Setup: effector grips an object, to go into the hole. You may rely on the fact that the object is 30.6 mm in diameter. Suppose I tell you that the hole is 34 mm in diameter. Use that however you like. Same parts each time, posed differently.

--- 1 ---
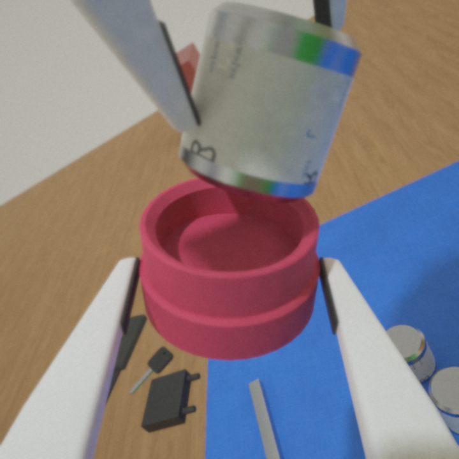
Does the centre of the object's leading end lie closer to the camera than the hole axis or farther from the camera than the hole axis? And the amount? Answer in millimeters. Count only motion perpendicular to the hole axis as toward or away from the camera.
farther, 2.7 mm
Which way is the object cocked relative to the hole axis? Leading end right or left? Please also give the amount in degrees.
left, 15°
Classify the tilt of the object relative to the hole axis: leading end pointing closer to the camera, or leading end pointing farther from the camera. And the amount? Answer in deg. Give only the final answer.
closer, 14°
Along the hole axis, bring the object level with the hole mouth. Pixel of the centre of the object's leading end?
[243, 210]

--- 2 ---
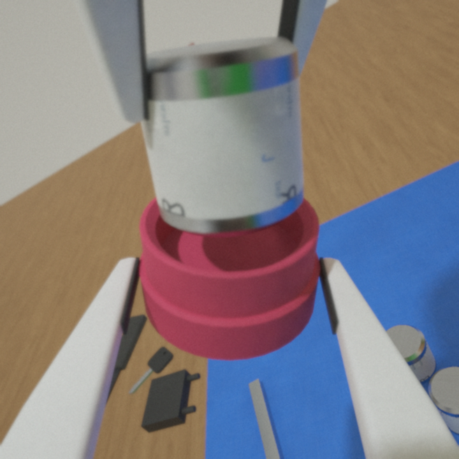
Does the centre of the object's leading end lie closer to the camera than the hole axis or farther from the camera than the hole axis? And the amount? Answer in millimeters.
closer, 3.2 mm
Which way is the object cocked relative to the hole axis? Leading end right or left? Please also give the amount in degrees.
right, 7°
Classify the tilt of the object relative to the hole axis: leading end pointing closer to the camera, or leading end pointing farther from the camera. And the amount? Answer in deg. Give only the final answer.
closer, 9°
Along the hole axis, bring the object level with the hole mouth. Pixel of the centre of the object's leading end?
[232, 224]

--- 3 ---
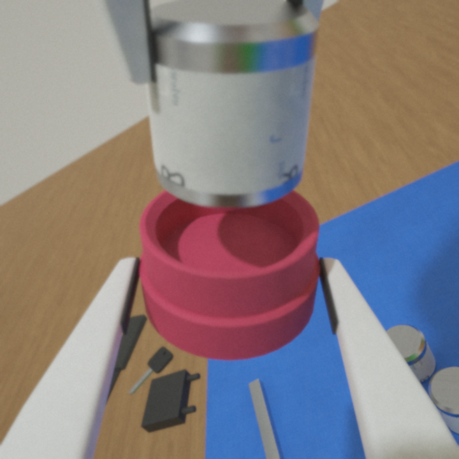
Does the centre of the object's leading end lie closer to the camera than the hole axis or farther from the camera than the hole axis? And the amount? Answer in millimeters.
0.0 mm
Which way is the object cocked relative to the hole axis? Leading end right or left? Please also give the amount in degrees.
0°
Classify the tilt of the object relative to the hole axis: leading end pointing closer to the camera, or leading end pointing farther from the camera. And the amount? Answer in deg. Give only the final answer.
0°
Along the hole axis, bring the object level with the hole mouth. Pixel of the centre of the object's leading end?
[229, 216]

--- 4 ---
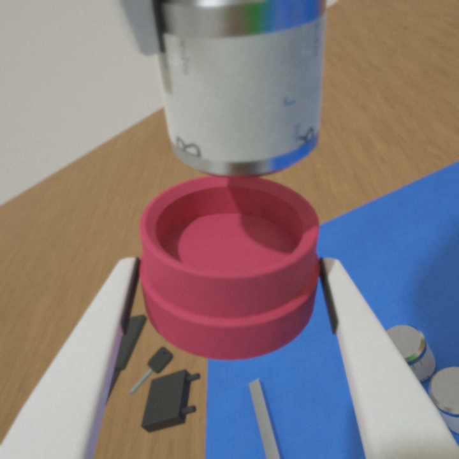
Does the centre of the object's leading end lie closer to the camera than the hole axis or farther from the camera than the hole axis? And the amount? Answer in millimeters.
farther, 3.5 mm
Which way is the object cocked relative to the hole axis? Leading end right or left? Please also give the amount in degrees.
right, 4°
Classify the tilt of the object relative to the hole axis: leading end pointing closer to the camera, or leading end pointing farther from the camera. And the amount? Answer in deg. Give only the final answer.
farther, 3°
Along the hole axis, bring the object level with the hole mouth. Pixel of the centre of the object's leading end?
[243, 208]

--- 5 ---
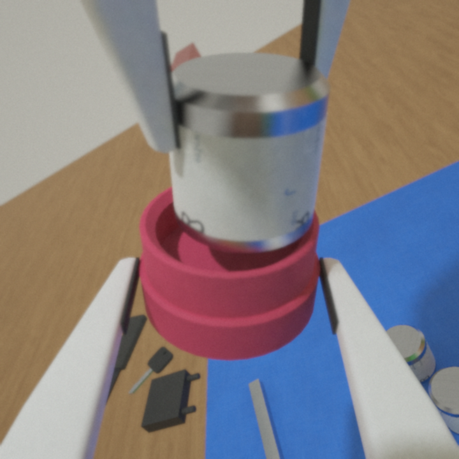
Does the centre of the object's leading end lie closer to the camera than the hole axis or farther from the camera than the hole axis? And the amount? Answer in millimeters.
closer, 0.3 mm
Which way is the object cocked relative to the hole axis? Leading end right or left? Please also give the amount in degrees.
0°
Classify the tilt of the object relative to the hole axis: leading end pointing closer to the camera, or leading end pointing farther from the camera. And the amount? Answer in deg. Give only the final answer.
0°
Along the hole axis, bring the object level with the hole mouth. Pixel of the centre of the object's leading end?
[243, 217]

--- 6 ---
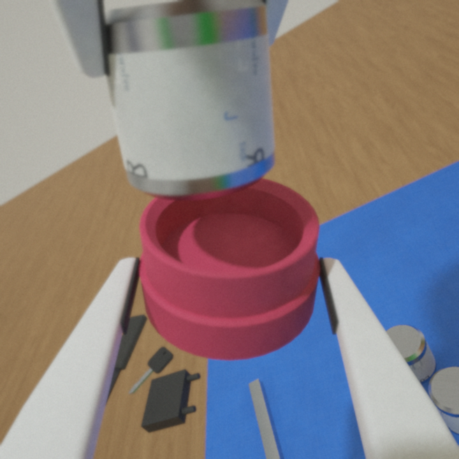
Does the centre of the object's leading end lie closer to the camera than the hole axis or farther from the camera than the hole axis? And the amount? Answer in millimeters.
closer, 0.9 mm
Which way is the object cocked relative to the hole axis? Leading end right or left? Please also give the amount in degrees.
right, 6°
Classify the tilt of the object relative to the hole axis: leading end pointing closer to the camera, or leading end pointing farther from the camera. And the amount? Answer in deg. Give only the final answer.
closer, 9°
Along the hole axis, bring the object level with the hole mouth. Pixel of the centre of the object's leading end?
[204, 219]

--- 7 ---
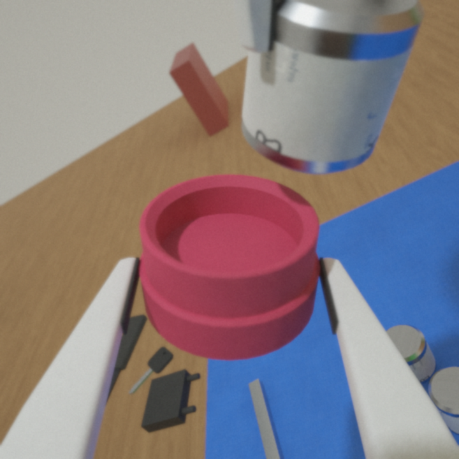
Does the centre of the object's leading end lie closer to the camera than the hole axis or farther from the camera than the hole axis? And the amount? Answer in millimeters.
farther, 14.4 mm
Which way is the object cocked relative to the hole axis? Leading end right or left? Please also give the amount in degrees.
left, 5°
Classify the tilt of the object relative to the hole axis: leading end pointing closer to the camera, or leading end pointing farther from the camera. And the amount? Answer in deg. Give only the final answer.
farther, 10°
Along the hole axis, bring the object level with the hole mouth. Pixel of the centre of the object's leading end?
[300, 188]

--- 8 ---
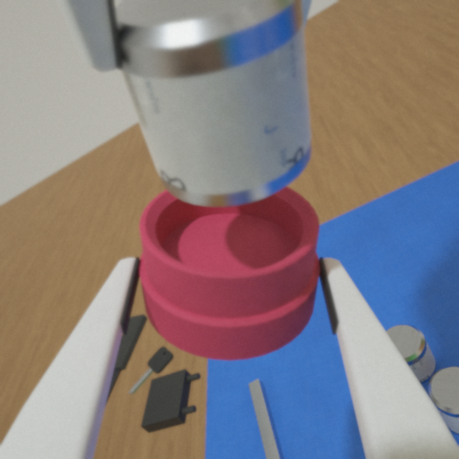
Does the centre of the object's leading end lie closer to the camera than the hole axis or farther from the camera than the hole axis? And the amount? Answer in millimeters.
closer, 2.6 mm
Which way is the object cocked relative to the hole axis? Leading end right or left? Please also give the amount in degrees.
right, 11°
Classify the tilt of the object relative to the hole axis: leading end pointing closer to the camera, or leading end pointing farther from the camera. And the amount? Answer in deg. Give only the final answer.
farther, 8°
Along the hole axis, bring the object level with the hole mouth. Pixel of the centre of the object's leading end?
[235, 223]
